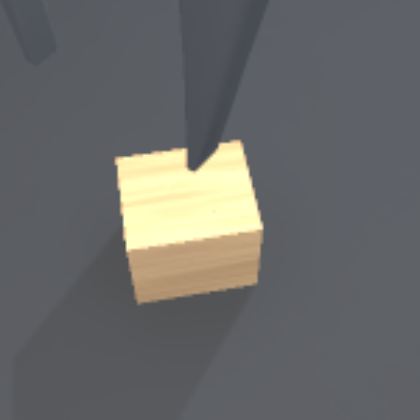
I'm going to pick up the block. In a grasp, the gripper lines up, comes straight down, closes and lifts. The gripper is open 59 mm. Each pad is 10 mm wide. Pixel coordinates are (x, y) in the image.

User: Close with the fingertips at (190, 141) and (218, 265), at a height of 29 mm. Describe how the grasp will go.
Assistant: It's held firmly, and lifts cleanly.
